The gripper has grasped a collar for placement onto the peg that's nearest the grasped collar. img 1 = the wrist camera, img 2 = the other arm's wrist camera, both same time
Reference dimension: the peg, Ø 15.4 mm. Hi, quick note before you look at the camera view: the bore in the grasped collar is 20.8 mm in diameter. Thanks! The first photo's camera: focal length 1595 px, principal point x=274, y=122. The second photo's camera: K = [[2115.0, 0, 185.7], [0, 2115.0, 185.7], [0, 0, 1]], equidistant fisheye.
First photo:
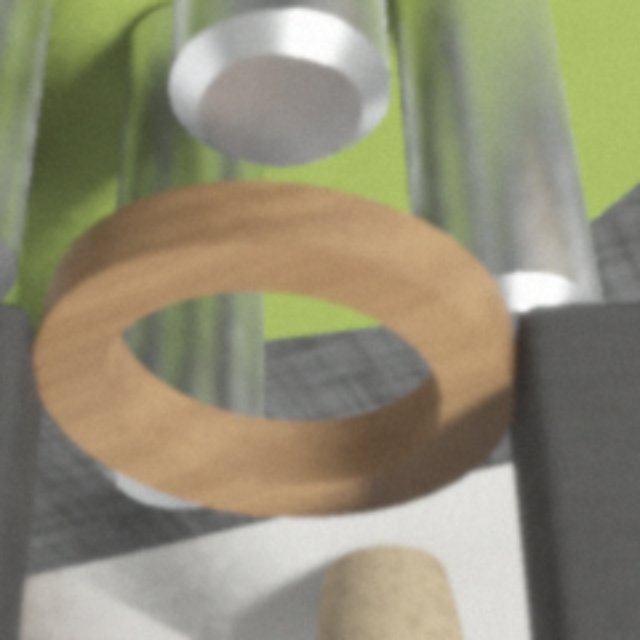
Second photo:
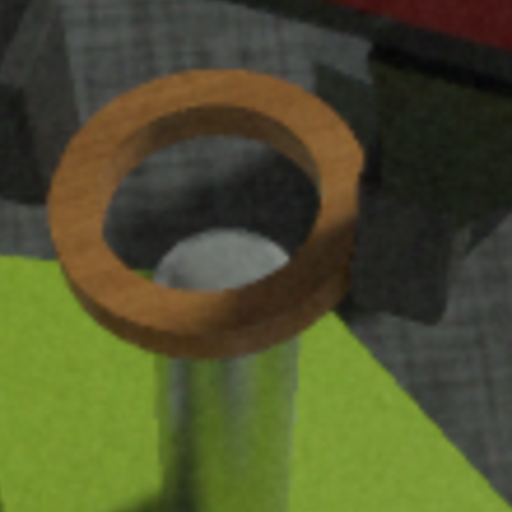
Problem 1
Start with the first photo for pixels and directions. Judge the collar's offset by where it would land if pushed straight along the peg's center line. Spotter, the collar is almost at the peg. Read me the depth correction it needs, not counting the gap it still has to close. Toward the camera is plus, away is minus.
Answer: +3.5 mm
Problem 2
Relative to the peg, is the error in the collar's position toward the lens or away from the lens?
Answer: Away from the lens
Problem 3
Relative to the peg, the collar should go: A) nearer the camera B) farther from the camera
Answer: A
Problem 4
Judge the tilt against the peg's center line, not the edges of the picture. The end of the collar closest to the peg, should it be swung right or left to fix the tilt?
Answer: It should be swung left.
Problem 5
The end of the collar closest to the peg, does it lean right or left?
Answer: It leans right.
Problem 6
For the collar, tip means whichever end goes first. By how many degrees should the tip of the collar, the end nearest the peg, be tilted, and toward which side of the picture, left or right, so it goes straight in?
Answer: 5° to the left
